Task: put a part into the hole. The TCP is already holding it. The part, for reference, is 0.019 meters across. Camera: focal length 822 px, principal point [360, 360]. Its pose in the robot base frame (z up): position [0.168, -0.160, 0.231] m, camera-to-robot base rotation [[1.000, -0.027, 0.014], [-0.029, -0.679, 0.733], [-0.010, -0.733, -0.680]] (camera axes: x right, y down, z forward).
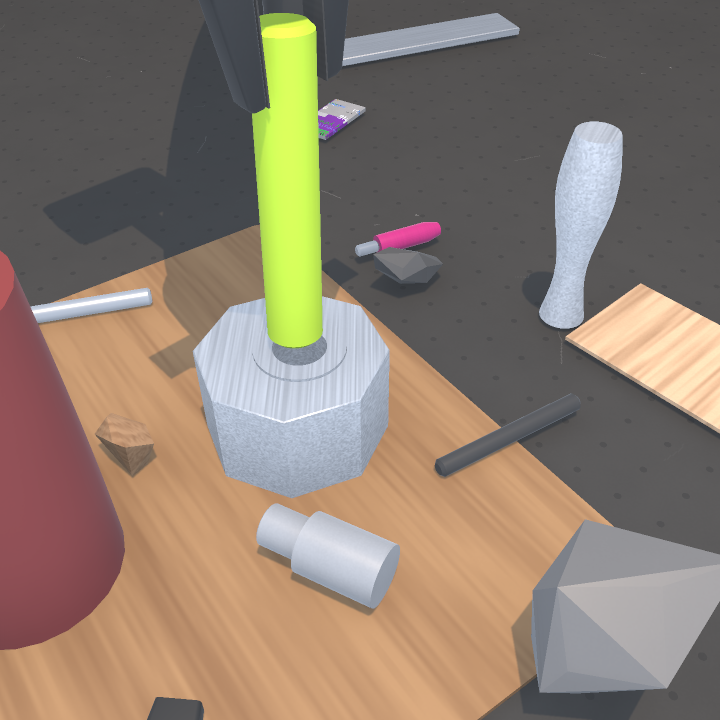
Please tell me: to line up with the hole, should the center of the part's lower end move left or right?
Right
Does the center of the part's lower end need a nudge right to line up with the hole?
Yes
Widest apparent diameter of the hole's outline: 55 px
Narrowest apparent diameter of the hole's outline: 36 px
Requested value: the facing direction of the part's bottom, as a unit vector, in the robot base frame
[-0.02, -0.10, -1.00]
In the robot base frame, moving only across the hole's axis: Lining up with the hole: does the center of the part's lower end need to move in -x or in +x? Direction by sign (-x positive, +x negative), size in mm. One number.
-1.2
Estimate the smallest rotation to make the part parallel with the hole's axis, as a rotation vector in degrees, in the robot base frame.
[6, -1, 0]
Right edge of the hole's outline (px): [327, 344]
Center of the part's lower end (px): [295, 335]
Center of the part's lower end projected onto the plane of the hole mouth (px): [296, 344]
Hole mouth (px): [299, 346]
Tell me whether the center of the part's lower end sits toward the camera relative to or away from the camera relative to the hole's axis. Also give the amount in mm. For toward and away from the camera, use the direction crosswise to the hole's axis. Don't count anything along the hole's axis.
Away, 1.5 mm
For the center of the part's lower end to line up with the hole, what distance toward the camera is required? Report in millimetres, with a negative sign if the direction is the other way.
+1.5
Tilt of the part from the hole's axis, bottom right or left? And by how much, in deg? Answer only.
Left, 2 deg
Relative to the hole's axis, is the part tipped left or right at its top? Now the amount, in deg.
Right, 2 deg
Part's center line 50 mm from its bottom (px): [289, 204]
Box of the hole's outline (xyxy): [272, 328, 327, 365]
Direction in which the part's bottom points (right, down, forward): [-0.01, 0.80, 0.60]
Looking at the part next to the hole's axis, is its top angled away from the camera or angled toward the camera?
Away
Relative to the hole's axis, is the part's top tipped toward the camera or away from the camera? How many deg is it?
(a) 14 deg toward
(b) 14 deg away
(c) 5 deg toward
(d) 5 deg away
d
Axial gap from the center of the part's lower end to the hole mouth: 3.9 mm
